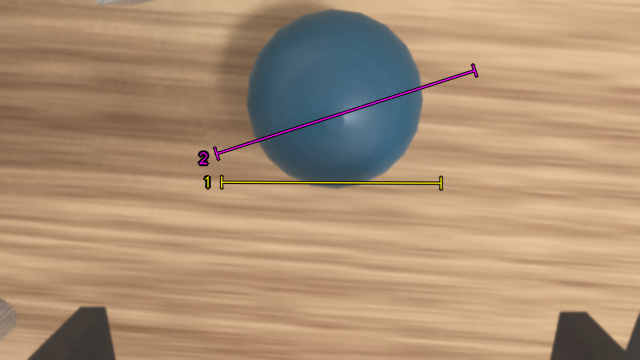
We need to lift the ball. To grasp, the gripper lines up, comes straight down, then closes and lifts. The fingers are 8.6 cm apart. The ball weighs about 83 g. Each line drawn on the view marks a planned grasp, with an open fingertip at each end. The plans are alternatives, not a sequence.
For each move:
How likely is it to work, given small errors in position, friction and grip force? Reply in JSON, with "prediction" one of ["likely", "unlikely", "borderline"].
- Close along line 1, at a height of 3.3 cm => {"prediction": "unlikely"}
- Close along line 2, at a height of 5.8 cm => {"prediction": "unlikely"}
